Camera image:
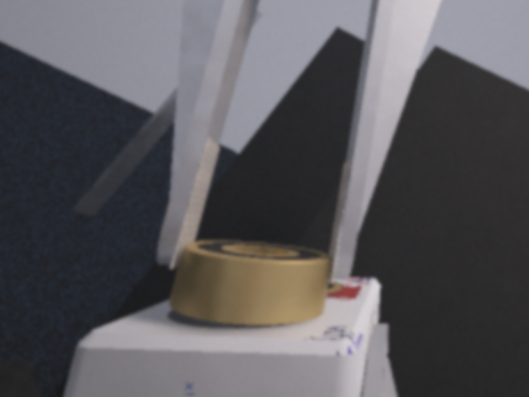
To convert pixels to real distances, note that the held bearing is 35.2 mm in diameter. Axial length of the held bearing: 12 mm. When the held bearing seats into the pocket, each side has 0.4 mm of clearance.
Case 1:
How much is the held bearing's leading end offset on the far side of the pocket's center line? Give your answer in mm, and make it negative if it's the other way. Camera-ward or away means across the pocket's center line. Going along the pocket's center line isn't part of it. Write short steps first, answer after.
Leading end at (249, 305), pocket at (249, 310)
Gap along the axis ≈ 1.7 mm
Pushed straight in, it lands at (248, 313)
Its miss has a component of 2.9 px to the near side
Scale that way ≈ 0.89 px/mm
Offset = 2.9 / 0.89 = 3.3 mm
So: -3.3

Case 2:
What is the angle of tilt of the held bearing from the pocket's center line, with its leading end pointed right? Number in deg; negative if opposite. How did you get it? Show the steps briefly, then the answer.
Leading end at (249, 305)
10 mm back along its center line: (259, 258)
If it were straight, that would be at (256, 258)
The difference has a component of 2.9 px right
At about 4.25 px/mm, that's 2.9 / 4.25 = 0.7 mm
Its rear end leans asin(0.7 / 10) = 4° that way, so its leading end points left
So: -4

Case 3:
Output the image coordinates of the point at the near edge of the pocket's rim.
(246, 328)

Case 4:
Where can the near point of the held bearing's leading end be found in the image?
(246, 324)
